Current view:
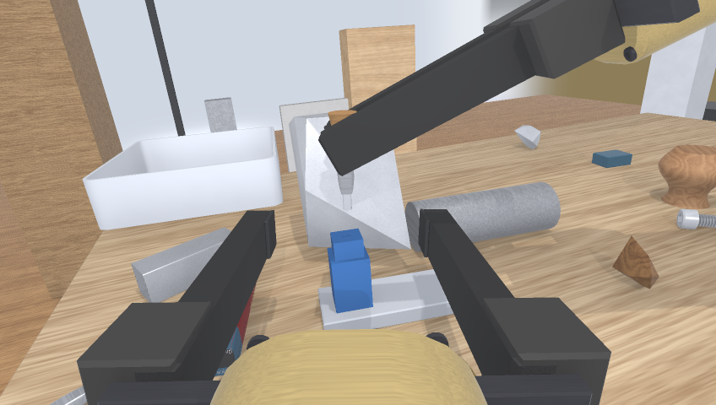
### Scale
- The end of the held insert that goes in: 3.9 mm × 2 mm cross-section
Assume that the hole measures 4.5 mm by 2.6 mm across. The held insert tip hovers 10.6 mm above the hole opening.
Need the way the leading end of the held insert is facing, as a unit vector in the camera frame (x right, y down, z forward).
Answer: [0.04, 0.92, 0.39]
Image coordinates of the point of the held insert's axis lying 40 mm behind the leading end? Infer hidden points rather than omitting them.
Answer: x=342, y=121
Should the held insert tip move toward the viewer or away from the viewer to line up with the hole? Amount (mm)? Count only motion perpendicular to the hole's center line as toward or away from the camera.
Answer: Toward, 5.5 mm
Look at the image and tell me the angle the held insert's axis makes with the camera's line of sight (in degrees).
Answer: 66°
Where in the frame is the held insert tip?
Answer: x=347, y=209
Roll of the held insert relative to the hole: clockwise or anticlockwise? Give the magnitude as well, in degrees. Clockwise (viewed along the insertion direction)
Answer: Can't tell exactly from this view: somewhere between 51° clockwise and 3° anticlockwise. I'd look again from closer, or from another side.
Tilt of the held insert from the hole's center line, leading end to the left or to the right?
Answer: Left
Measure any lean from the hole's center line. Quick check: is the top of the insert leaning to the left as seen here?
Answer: No.
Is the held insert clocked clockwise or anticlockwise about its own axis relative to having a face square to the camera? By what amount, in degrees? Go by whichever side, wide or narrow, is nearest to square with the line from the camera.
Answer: Hard to tell from this view: probably between 23° clockwise and 31° anticlockwise. I'd look again from closer, or from another side.
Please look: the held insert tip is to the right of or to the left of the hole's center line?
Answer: Right
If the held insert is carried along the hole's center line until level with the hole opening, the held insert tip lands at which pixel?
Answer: x=349, y=230
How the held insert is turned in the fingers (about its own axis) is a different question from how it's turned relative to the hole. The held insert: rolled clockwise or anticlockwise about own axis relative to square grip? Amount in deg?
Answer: Hard to tell from this view: probably between 10° clockwise and 44° anticlockwise. A closer look or another angle would help.
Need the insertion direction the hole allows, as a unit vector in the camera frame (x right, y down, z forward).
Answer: [0.07, 0.93, 0.37]
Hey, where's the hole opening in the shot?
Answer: x=346, y=235
